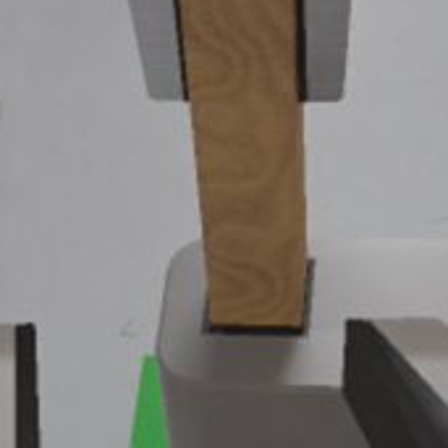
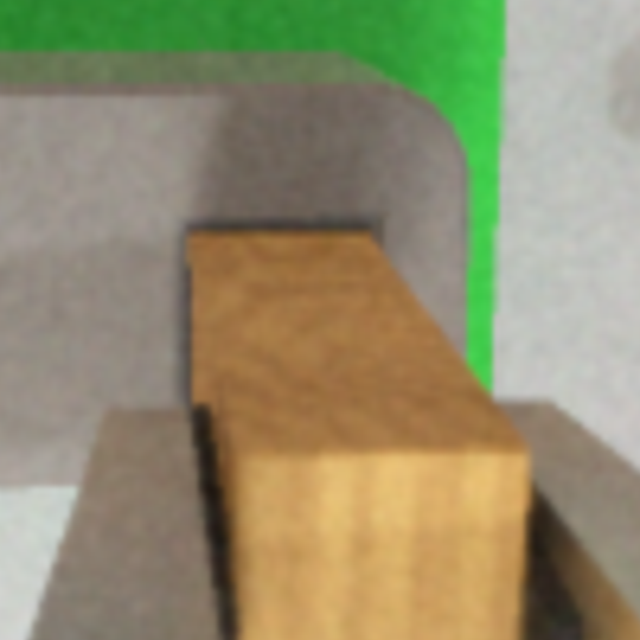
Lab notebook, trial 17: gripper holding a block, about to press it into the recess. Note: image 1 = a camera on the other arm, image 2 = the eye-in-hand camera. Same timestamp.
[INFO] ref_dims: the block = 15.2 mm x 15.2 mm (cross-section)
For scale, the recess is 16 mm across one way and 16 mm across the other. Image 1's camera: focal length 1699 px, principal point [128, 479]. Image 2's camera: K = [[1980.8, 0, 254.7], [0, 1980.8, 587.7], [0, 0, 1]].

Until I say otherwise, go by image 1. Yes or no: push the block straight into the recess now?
Yes. It's lined up and straight, so guide it straight in.
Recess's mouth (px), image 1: [258, 295]
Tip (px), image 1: [259, 292]
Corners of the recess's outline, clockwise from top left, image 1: [216, 260], [308, 262], [302, 332], [207, 329]
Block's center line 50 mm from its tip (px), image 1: [245, 58]
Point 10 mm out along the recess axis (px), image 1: [256, 254]
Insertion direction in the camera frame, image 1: [0.10, 0.59, 0.80]
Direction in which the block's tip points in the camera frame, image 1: [0.10, 0.59, 0.80]
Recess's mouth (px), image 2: [280, 321]
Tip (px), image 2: [278, 320]
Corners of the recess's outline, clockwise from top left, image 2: [187, 230], [372, 228], [369, 409], [189, 412]
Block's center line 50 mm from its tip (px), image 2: [336, 474]
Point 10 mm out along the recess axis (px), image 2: [289, 344]
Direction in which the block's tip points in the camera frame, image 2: [-0.06, -0.32, 0.94]
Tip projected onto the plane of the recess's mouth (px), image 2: [277, 318]
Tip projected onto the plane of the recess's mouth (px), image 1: [259, 296]
